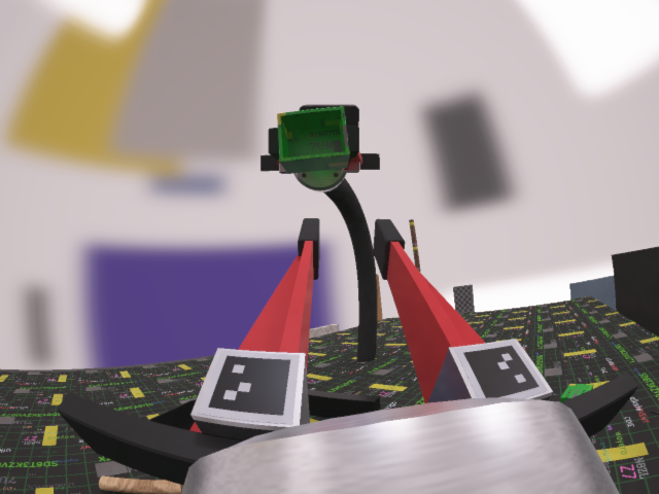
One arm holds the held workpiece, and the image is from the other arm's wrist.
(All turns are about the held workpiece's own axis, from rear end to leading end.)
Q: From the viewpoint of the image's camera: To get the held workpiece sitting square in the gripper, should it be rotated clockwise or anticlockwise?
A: clockwise

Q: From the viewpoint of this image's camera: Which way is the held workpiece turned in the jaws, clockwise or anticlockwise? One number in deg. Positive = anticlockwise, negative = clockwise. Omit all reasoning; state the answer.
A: +5

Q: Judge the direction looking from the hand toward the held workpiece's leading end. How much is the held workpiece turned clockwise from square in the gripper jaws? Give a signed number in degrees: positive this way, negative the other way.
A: +5

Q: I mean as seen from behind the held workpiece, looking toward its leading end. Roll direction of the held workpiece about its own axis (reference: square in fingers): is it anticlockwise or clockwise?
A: clockwise
